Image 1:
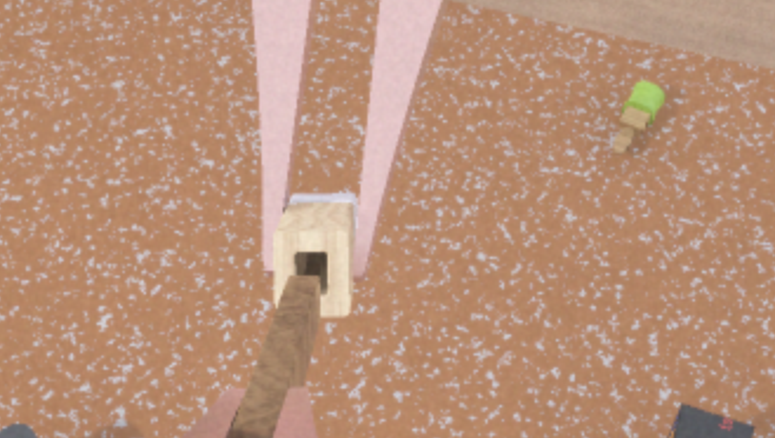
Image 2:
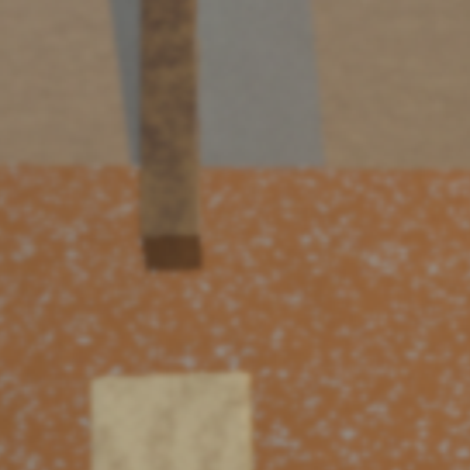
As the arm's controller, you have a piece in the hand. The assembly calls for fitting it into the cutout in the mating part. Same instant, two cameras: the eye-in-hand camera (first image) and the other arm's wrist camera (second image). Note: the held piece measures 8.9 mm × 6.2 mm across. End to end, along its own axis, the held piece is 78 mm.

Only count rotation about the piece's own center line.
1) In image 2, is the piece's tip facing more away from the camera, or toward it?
toward
